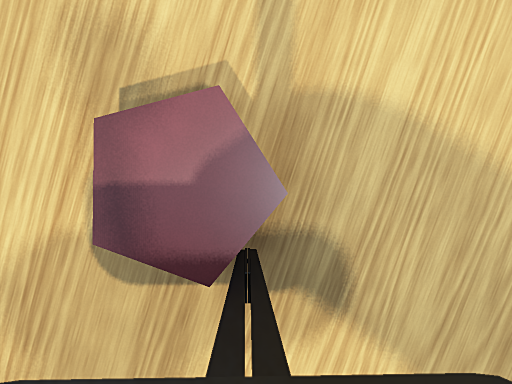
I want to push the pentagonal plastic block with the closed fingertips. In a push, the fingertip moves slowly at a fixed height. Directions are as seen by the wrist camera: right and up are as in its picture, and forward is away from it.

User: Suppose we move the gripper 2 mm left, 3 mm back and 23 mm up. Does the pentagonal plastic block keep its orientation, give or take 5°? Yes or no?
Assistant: No
